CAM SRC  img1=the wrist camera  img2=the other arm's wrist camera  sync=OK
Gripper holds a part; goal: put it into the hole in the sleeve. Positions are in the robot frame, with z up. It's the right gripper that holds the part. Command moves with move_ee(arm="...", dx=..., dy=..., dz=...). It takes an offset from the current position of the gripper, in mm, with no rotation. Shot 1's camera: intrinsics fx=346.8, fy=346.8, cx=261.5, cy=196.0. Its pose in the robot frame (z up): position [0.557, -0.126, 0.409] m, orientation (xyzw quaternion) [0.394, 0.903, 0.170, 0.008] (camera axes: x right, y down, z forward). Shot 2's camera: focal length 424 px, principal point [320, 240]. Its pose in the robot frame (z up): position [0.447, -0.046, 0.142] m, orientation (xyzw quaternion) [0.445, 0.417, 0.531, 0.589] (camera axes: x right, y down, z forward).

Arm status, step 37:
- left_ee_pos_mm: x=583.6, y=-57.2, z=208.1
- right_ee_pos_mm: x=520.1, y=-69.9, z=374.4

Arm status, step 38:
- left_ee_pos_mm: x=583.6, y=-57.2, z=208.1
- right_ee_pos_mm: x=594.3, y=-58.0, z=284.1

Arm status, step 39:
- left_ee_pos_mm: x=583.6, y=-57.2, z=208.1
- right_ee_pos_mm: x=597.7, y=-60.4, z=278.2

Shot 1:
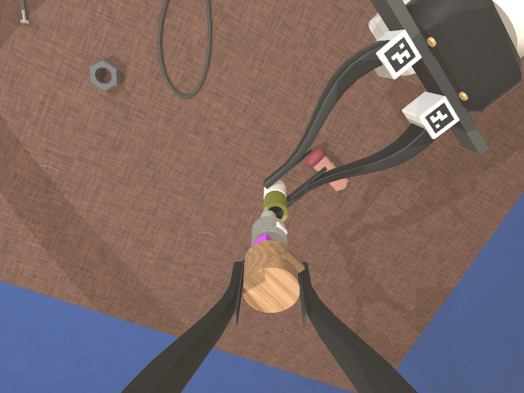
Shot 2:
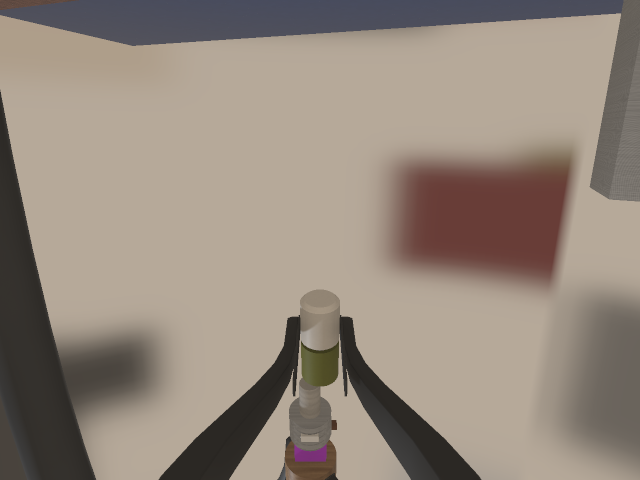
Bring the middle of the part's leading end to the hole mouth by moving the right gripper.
move_ee(arm="right", dx=-2.7, dy=4.1, dz=-6.3)
